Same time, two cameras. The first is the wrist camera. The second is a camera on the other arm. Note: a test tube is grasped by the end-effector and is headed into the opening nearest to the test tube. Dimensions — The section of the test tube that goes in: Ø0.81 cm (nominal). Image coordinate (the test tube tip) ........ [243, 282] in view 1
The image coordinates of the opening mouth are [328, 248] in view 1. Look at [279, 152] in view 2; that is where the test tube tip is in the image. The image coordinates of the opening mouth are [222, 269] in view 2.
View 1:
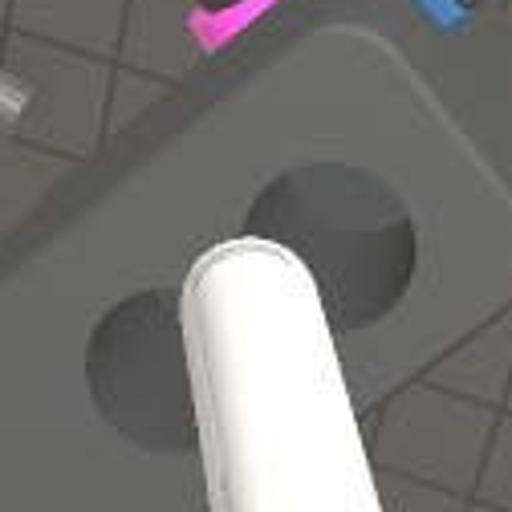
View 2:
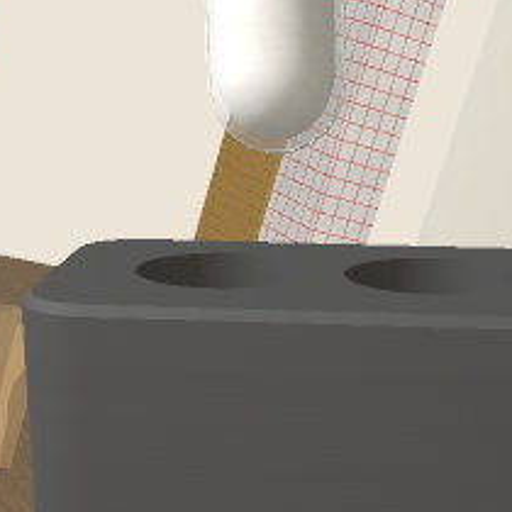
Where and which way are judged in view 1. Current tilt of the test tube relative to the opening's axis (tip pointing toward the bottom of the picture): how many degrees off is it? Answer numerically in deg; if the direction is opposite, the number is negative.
-8

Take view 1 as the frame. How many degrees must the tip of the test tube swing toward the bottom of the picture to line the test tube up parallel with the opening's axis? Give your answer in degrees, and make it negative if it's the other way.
+8

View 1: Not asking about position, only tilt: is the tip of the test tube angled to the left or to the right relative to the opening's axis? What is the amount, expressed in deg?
left, 11°

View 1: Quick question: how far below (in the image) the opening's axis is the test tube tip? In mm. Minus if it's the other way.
+0.4

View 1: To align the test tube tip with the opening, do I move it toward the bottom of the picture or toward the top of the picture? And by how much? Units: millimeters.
up, 0.4 mm
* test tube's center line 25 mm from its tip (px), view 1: [285, 468]
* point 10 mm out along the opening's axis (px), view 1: [314, 287]
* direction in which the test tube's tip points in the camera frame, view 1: [-0.10, -0.47, 0.88]
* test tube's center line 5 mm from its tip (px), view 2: [276, 63]
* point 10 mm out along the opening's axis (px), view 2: [221, 101]
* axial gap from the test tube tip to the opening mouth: 7.4 mm
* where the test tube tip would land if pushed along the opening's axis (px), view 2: [278, 279]
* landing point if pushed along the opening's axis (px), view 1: [257, 253]

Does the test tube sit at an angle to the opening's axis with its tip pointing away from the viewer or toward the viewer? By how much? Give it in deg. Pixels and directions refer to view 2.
toward, 14°

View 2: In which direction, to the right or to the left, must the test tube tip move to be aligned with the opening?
left

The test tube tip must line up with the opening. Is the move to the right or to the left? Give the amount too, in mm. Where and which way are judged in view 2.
left, 3.4 mm
